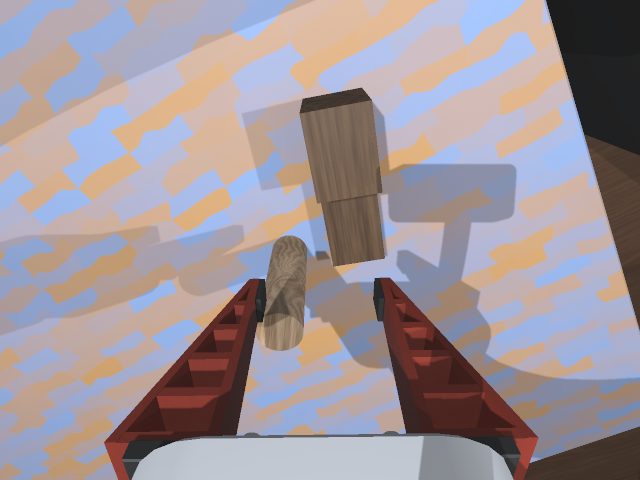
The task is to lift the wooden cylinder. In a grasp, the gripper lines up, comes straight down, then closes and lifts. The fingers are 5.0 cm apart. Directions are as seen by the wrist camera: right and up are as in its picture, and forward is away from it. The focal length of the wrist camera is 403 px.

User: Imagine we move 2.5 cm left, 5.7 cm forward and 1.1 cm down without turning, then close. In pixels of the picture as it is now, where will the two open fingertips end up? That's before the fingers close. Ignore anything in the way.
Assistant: (237, 296) and (319, 295)

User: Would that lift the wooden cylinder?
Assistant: Yes.

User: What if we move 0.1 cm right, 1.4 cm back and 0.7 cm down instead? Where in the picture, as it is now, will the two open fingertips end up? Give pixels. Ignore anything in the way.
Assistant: (263, 309) and (379, 307)

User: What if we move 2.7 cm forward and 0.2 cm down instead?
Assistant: (272, 286) and (366, 285)

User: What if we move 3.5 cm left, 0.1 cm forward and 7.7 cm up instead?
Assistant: (192, 125) and (299, 123)

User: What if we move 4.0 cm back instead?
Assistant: (251, 303) and (388, 301)

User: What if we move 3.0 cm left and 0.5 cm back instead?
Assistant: (198, 291) and (309, 289)

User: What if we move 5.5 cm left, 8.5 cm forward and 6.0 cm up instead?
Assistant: (201, 185) and (275, 185)

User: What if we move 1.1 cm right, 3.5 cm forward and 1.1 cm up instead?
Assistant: (295, 262) and (385, 261)

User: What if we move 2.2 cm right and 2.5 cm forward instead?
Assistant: (313, 283) and (407, 282)
